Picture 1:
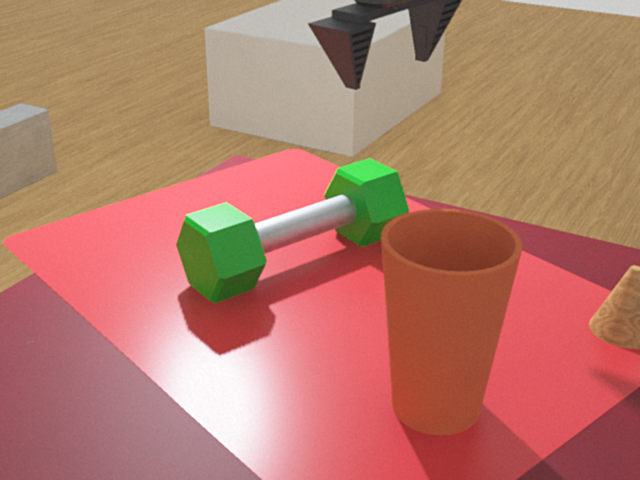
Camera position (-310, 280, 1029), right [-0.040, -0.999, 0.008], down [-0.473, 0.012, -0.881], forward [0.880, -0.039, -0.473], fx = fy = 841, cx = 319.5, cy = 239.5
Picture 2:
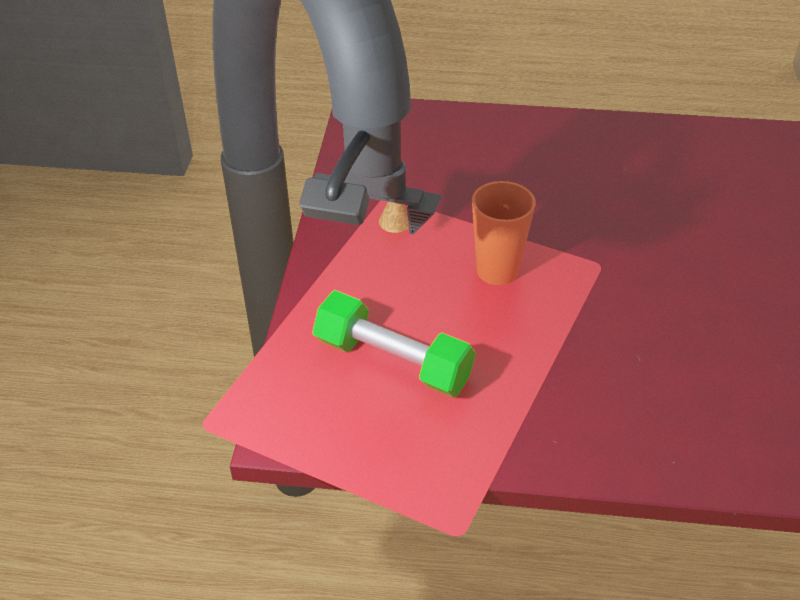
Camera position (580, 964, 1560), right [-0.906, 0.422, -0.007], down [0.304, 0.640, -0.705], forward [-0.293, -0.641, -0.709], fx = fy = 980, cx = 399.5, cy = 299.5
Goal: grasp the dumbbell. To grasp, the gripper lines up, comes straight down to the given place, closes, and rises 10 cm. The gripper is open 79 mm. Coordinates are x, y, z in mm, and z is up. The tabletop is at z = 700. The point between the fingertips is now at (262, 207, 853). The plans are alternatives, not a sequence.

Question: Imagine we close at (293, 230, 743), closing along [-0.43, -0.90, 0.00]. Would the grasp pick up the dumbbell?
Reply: No

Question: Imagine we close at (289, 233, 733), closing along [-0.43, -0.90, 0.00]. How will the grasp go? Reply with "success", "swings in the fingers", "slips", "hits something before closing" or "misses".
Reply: slips

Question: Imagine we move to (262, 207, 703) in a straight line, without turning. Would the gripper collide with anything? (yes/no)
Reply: yes

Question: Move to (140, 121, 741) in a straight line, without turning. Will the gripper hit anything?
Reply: Yes.
